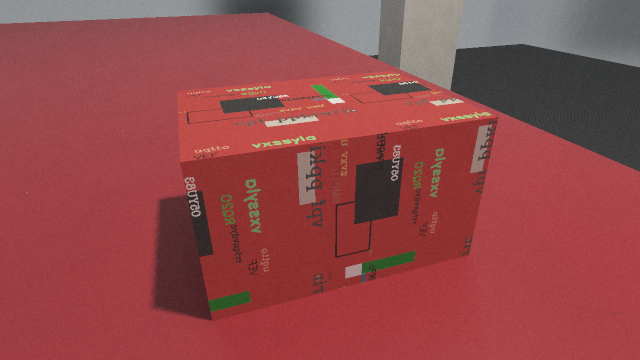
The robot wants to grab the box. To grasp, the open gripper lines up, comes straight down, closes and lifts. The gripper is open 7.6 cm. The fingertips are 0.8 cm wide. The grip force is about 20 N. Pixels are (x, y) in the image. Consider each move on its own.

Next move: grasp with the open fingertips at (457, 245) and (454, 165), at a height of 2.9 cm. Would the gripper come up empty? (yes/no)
yes

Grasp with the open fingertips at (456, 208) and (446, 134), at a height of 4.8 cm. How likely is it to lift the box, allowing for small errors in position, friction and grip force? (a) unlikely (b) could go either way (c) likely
a
